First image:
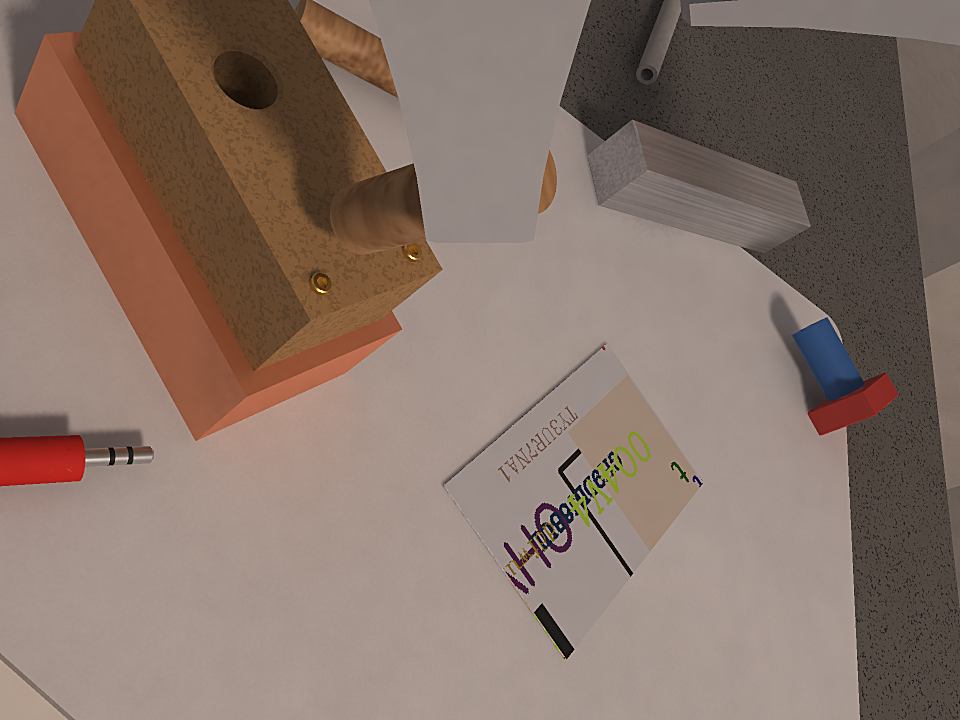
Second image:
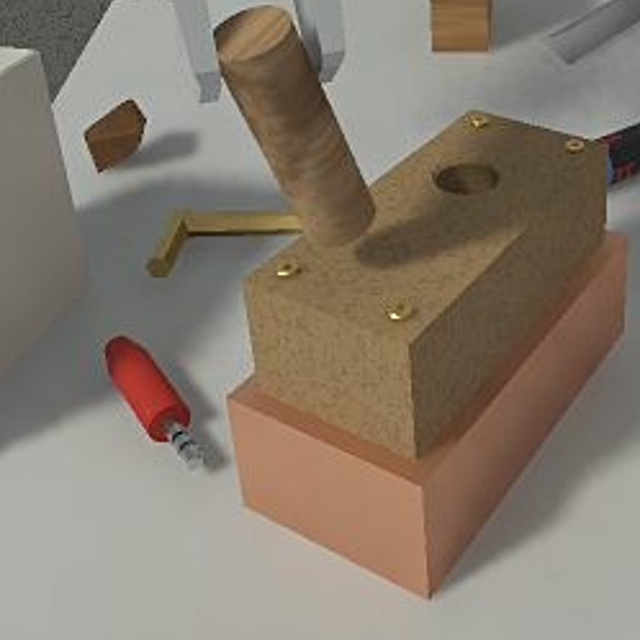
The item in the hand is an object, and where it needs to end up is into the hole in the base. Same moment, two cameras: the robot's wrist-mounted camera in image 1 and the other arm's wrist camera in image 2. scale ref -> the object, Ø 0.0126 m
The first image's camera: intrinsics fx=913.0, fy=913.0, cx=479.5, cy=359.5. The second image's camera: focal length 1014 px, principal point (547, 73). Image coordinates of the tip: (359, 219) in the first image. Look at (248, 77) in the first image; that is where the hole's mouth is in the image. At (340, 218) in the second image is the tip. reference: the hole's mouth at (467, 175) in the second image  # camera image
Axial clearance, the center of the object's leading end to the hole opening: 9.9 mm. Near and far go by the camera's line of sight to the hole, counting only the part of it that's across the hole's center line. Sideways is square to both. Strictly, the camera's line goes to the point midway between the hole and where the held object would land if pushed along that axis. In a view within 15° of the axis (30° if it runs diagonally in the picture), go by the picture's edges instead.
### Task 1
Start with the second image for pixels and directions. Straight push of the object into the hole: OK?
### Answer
No. Swing the object's tail end 13.5 deg right and 14.0 deg farther from the camera, pivoting on its tip. Shift the object 24 mm right and 28 mm farther from the camera. Then guide it straight in.
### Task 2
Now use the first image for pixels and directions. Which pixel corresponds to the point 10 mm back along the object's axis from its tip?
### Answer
(394, 209)
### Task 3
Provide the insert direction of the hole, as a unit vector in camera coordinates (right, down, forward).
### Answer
[-0.59, 0.38, 0.72]
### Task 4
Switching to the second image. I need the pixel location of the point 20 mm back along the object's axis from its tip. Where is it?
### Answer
(300, 136)
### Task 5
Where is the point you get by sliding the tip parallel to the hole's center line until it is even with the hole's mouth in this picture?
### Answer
(344, 266)
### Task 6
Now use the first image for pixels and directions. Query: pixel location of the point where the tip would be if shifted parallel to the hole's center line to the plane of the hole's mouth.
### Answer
(333, 245)
